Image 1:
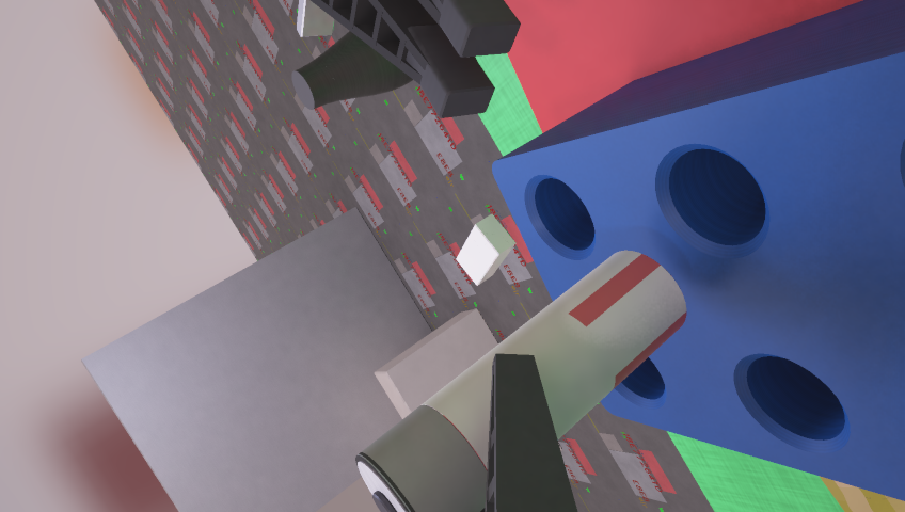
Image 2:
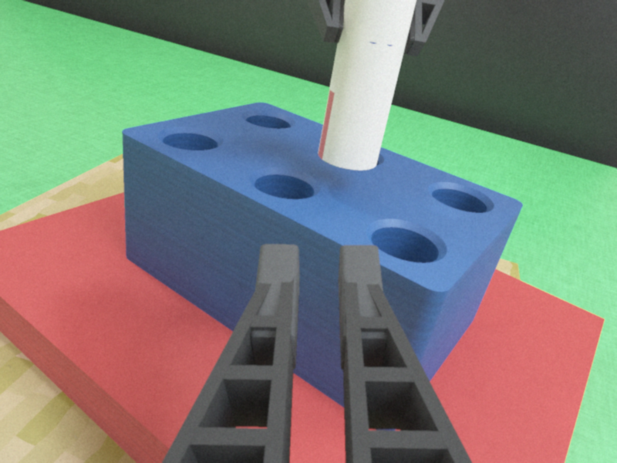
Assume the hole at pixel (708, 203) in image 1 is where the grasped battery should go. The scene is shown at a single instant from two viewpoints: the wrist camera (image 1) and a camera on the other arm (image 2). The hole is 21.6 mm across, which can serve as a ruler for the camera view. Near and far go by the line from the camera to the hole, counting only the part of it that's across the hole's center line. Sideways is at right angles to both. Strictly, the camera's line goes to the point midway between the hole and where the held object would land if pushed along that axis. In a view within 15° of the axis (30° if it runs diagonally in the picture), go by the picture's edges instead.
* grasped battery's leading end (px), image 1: [645, 291]
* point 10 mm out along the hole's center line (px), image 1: [677, 226]
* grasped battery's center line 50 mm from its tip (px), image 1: [476, 434]
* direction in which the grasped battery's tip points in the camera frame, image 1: [0.75, -0.51, 0.42]
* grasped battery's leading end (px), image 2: [347, 159]
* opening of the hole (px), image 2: [285, 182]
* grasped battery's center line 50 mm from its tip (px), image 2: [379, 6]
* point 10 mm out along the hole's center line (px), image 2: [289, 156]
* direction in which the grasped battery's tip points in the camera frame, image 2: [-0.16, 0.86, 0.48]
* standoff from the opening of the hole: 11.1 mm
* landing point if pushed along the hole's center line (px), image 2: [341, 187]
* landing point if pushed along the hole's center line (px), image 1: [677, 265]
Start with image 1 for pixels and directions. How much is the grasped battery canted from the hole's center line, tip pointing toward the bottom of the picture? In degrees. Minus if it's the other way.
-1
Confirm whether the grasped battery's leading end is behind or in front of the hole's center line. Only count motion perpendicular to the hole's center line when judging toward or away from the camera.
behind
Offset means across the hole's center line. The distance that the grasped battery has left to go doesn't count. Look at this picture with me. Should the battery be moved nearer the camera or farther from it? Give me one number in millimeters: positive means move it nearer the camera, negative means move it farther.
+19.6 mm
